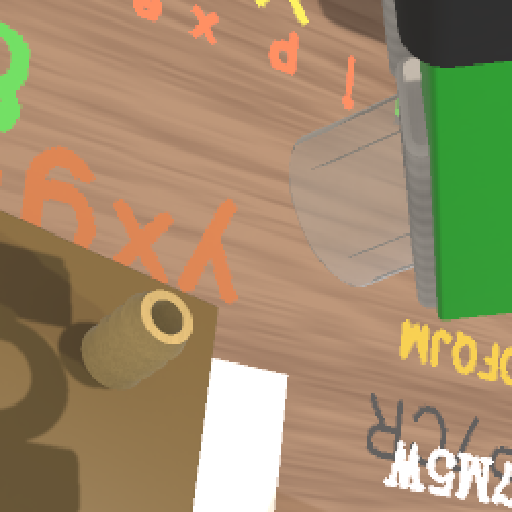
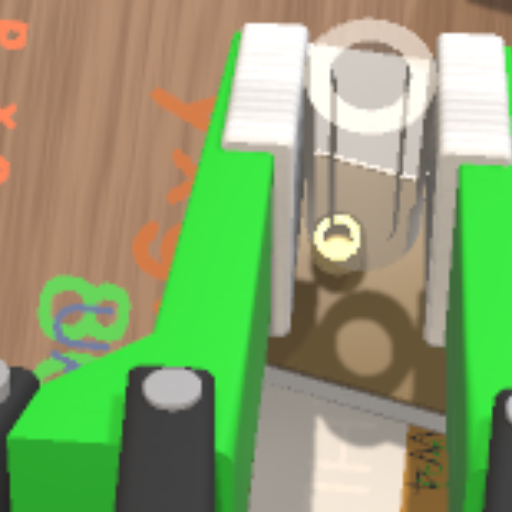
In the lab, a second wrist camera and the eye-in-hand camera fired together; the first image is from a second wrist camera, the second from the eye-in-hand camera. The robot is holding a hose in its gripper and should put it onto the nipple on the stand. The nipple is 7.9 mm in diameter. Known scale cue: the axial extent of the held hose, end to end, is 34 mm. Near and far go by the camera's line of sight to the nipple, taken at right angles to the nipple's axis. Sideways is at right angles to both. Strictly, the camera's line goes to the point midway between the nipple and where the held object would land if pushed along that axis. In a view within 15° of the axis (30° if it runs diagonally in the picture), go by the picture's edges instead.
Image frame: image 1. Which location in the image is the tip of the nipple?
(167, 317)

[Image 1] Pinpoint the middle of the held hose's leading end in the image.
(334, 212)

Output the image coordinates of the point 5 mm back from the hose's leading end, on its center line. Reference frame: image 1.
(380, 193)

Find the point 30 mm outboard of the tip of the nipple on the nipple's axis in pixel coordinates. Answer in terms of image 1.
(332, 193)

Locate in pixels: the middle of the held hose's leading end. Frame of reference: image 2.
(362, 218)

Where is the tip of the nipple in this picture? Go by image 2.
(338, 237)

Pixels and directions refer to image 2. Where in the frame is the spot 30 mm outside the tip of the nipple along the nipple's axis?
(338, 207)

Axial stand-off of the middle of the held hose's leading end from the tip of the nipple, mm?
32 mm

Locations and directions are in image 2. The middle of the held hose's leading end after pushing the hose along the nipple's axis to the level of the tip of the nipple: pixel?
(359, 248)

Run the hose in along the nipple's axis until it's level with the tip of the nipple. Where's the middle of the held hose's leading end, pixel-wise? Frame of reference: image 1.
(157, 340)

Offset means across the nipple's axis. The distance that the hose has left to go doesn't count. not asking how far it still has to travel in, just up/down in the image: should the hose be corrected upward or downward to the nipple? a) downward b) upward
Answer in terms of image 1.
b

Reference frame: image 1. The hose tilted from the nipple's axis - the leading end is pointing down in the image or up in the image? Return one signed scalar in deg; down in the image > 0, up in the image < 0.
-12

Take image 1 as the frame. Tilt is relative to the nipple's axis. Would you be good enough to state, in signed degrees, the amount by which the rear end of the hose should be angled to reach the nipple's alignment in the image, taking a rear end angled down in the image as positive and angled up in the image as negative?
-12°

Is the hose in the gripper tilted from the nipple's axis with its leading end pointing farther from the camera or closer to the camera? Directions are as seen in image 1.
closer

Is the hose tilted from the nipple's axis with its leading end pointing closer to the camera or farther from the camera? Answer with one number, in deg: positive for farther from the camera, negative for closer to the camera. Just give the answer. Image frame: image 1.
-15

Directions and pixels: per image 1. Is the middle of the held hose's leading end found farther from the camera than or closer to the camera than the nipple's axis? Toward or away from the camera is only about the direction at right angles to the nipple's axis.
closer

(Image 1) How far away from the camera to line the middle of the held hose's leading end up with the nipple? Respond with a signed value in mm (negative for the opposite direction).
3
